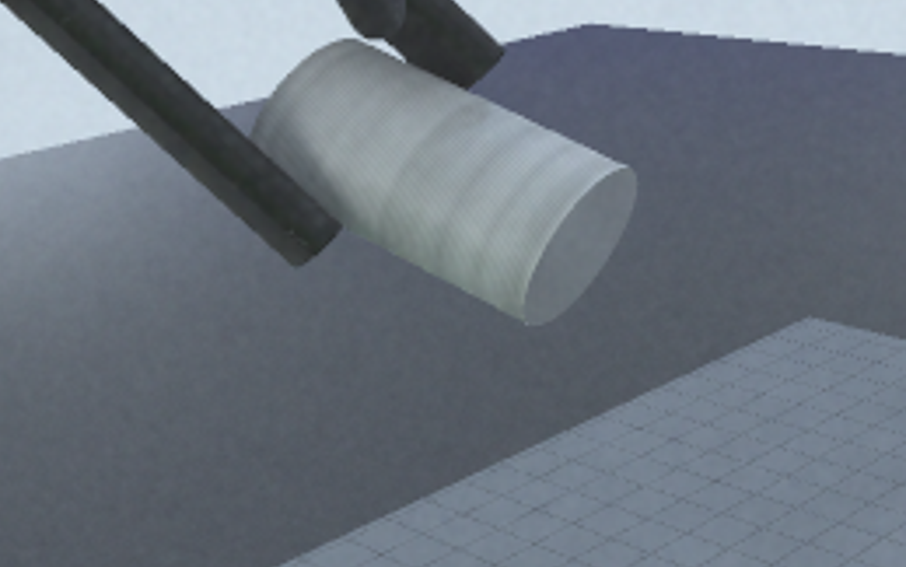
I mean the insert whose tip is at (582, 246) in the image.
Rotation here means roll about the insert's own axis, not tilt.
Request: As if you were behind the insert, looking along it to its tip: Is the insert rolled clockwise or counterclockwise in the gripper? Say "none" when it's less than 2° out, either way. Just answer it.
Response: Counterclockwise
